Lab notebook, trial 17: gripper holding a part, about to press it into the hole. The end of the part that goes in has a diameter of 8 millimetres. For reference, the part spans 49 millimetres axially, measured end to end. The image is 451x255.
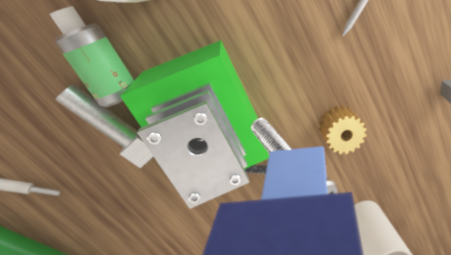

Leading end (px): (259, 125)
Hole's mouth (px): (197, 147)
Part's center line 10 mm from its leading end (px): (269, 137)
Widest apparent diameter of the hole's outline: 19 px
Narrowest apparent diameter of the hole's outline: 16 px
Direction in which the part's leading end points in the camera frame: [-0.53, -0.49, 0.70]
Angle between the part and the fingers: 33°
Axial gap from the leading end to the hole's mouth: 16.5 mm
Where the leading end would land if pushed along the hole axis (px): (255, 111)
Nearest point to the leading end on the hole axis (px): (194, 164)
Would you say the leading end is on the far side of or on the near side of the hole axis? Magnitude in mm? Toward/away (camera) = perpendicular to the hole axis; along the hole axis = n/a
18.3 mm to the near side
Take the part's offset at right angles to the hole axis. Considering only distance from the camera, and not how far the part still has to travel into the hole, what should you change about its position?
Move it farther from the camera
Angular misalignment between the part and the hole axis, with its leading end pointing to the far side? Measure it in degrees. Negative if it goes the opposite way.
-9
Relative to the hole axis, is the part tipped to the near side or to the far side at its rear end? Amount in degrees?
9° to the far side
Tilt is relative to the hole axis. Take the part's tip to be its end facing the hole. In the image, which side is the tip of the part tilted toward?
Left
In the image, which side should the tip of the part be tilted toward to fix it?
Right
